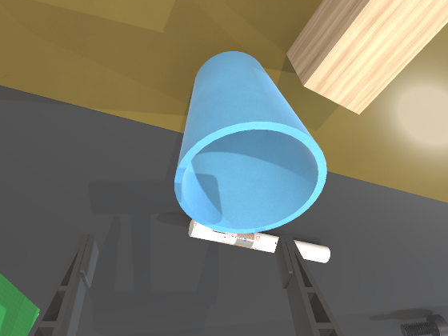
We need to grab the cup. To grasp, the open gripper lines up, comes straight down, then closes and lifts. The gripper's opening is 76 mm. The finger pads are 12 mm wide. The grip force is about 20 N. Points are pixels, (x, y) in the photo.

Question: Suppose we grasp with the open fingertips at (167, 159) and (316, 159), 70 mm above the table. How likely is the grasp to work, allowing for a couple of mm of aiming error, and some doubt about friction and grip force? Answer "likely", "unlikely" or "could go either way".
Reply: likely
